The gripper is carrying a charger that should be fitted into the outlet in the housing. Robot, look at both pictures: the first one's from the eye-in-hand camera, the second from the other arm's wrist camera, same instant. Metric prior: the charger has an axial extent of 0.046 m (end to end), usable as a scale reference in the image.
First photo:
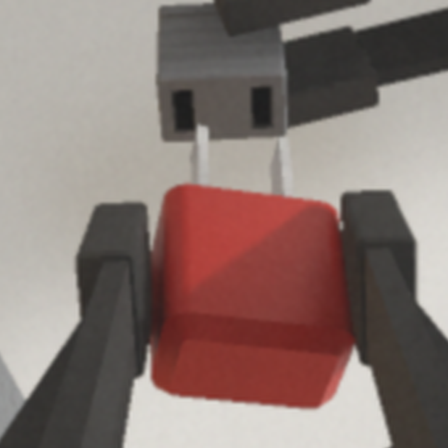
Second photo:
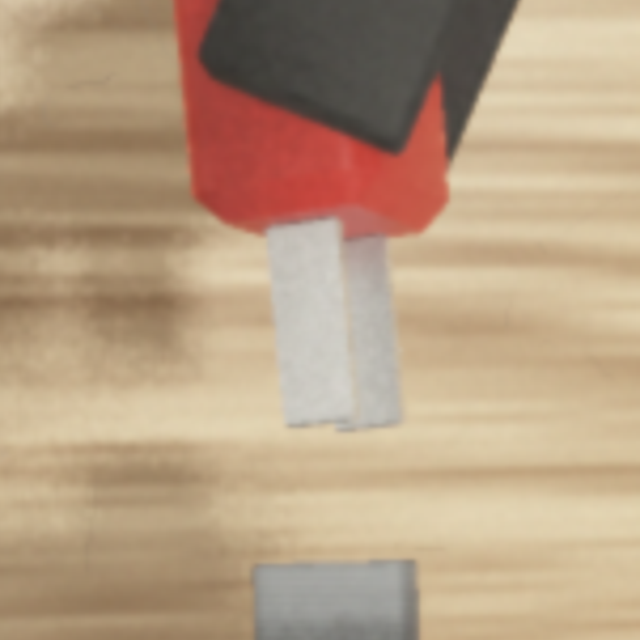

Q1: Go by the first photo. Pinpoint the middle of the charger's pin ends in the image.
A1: (239, 145)
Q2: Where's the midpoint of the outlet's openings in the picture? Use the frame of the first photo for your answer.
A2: (222, 109)
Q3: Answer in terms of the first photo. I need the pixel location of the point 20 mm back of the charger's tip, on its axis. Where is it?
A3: (244, 235)
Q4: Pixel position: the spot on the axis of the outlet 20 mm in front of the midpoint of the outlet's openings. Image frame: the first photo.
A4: (225, 186)
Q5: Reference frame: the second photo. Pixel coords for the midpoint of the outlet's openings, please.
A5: (339, 561)
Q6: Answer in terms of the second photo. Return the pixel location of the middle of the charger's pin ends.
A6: (347, 427)
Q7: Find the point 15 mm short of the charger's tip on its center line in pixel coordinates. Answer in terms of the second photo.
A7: (331, 253)
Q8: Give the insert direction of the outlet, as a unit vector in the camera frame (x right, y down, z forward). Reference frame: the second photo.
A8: [0.03, 1.00, 0.06]
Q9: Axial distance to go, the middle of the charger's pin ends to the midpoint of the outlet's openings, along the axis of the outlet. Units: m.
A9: 0.012 m
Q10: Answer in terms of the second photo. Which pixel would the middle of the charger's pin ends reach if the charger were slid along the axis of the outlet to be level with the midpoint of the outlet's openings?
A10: (351, 561)
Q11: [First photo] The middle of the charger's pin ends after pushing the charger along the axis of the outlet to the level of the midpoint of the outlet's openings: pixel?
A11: (236, 102)
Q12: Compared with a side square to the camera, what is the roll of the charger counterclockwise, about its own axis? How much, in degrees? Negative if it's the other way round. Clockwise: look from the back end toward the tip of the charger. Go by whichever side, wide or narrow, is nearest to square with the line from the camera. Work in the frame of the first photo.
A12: -15
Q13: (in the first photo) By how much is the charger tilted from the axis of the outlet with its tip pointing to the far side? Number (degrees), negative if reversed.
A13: -4
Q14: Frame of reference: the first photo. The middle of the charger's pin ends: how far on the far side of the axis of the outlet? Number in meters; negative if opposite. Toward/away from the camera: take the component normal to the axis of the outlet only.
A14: -0.001
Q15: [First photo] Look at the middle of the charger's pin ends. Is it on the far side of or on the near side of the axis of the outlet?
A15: Near side
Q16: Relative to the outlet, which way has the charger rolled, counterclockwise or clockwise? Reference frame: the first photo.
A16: Clockwise
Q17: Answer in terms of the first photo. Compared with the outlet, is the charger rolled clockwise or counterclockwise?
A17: Clockwise
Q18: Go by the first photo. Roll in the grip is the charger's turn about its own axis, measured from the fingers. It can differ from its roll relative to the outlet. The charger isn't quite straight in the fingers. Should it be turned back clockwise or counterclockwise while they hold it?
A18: It should be turned back counterclockwise, 14 degrees.
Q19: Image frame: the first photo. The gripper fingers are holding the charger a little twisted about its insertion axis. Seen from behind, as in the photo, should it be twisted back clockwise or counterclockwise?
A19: Counterclockwise
